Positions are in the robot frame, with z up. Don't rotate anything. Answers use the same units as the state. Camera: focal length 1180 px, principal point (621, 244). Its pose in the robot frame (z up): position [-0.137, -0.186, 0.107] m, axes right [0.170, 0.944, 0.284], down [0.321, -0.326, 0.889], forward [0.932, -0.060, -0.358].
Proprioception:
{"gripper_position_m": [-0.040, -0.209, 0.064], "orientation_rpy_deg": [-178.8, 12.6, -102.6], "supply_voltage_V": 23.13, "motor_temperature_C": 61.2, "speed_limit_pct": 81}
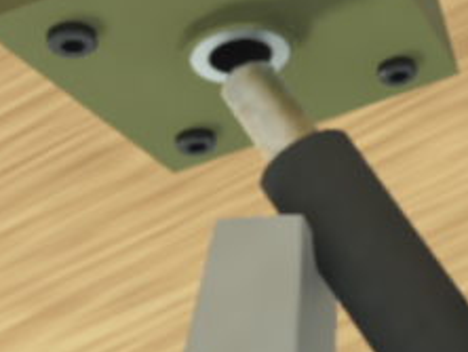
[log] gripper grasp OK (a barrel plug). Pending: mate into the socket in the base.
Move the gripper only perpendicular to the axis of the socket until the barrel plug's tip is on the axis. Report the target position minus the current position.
[0.000, 0.000, 0.000]
